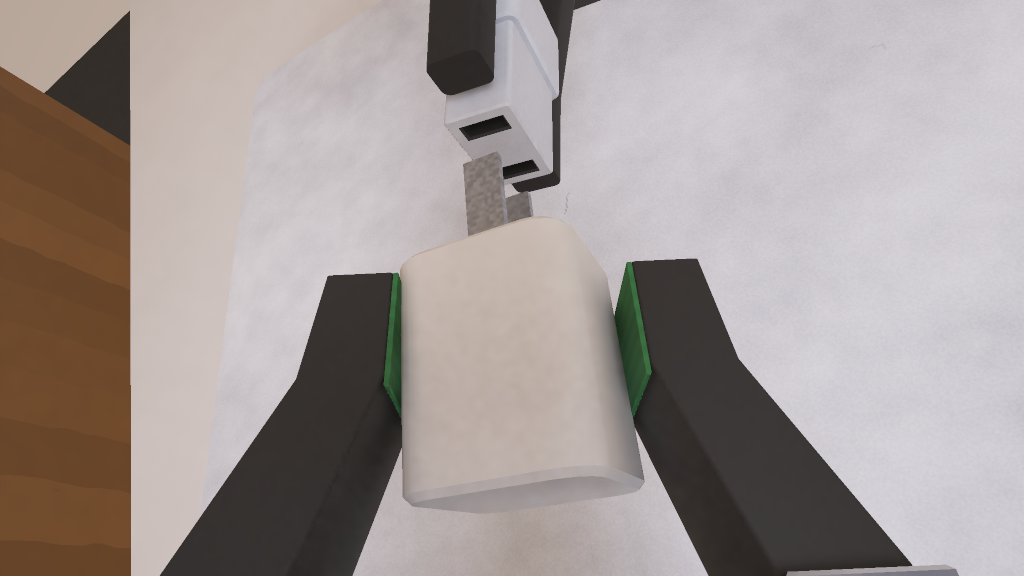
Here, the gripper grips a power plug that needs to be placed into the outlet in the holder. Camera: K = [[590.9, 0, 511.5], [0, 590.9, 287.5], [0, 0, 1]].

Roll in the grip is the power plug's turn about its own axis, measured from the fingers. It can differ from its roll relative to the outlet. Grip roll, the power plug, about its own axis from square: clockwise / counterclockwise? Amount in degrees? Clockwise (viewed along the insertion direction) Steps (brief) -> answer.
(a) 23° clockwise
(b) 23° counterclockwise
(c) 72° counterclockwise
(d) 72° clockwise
Across its tip, its midline runs from (482, 184) to (514, 172)
Square in the fingers, that would run from (480, 180) to (516, 176)
So it's rolled about 23° counterclockwise
=> b
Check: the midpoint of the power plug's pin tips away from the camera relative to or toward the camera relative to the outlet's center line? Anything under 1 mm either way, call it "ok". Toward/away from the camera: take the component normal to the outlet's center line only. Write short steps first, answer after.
Tip at (498, 178), outlet at (501, 150)
Gap along the axis ≈ 6.4 mm
Pushed straight in, it lands at (499, 149)
Its miss has a component of 0.9 px toward the camera
Scale that way ≈ 3.59 px/mm
Offset = 0.9 / 3.59 = 0.3 mm
=> ok
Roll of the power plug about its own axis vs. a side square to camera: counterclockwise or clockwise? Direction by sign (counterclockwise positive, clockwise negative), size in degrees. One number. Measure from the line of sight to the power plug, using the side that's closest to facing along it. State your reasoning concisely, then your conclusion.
Across its tip, its midline runs from (482, 184) to (514, 172)
Square to the camera, that would run from (480, 180) to (516, 176)
So it's rolled about 22° counterclockwise
=> 22
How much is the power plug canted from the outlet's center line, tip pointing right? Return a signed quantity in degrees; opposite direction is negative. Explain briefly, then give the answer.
Tip at (498, 178)
50 mm back along its center line: (528, 474)
If it were straight, that would be at (488, 476)
The difference has a component of 39.8 px right
At about 7.28 px/mm, that's 39.8 / 7.28 = 5.5 mm
Its back end leans asin(5.5 / 50) = 6° that way, so its tip points left
=> -6
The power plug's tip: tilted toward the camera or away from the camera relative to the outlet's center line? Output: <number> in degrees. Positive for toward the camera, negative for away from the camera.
-1
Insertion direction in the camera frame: [0.02, -0.90, 0.43]
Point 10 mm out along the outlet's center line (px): (499, 196)
